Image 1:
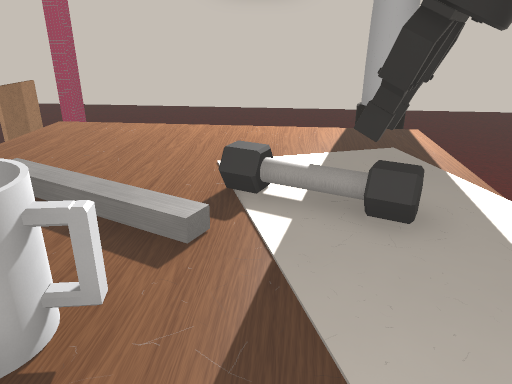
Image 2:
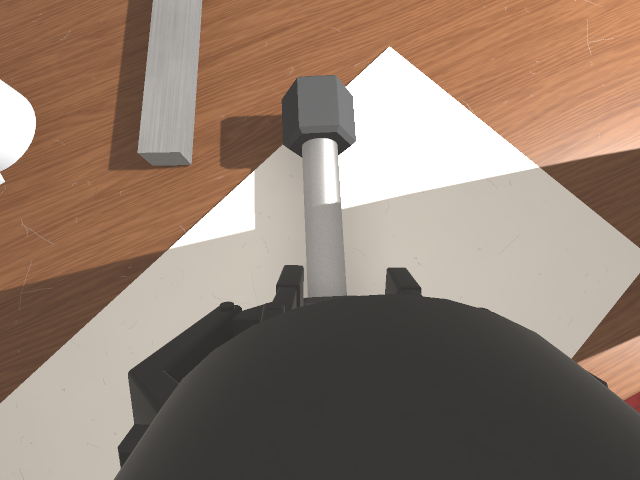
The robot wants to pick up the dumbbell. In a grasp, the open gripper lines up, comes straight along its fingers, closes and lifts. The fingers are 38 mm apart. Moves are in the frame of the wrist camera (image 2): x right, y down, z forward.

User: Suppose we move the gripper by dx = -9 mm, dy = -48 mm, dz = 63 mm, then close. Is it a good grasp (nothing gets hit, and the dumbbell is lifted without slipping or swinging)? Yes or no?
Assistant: Yes
